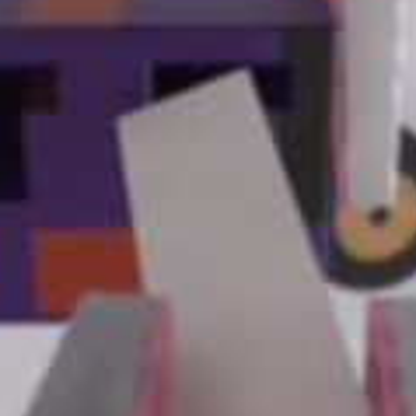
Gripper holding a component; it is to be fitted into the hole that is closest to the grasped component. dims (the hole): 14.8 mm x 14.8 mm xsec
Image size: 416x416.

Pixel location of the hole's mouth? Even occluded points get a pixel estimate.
(222, 135)
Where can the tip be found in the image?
(203, 149)
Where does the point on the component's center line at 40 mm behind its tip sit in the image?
(262, 366)
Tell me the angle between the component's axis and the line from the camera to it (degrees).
26 degrees
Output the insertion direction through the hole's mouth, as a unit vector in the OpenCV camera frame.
[-0.04, -0.55, 0.83]
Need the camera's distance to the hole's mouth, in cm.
14.7 cm
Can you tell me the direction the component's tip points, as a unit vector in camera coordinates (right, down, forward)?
[-0.14, -0.63, 0.77]
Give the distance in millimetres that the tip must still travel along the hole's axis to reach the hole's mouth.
3 mm
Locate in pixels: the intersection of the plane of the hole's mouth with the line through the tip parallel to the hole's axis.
(203, 139)
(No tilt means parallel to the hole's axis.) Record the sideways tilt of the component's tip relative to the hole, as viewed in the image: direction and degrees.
Left, 5°
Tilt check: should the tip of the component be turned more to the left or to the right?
right
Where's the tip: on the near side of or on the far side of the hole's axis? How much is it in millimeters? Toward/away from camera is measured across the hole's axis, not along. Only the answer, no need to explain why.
0 mm
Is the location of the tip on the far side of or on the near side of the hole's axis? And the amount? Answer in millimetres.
0 mm
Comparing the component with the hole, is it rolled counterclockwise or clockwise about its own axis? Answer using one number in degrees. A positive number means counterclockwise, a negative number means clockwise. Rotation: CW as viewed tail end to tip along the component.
+20
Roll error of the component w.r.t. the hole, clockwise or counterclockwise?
counterclockwise
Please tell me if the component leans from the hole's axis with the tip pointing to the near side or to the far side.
near side
